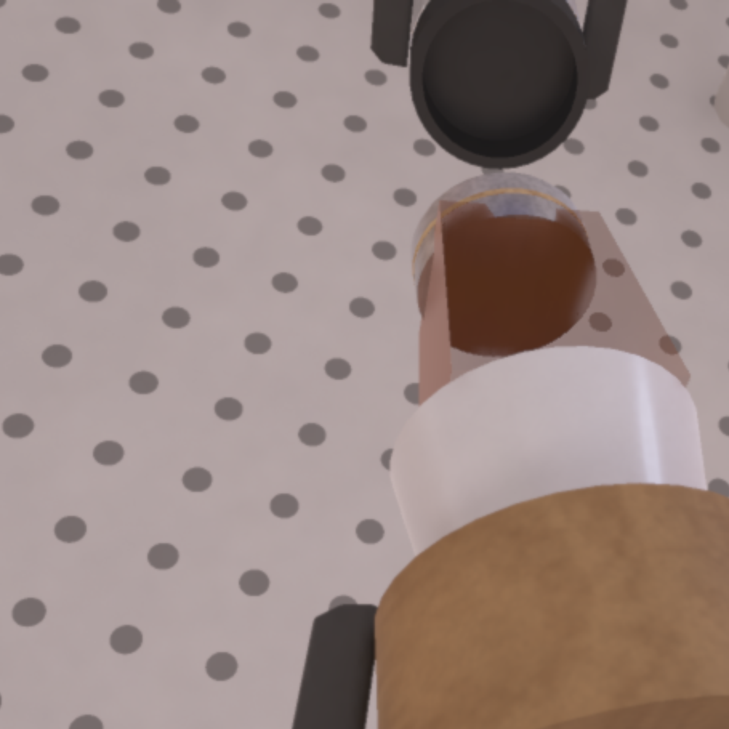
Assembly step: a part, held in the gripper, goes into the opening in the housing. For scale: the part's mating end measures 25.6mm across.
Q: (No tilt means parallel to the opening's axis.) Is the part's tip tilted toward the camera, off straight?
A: Yes.
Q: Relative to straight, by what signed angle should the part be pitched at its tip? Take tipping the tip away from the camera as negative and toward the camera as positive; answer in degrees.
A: -8°
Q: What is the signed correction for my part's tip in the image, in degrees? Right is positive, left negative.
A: 6°
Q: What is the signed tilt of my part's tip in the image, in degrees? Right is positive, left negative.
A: -6°
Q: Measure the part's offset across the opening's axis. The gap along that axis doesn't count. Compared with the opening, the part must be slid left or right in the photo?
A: Right
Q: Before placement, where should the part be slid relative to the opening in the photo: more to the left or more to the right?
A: It should be slid more to the right.
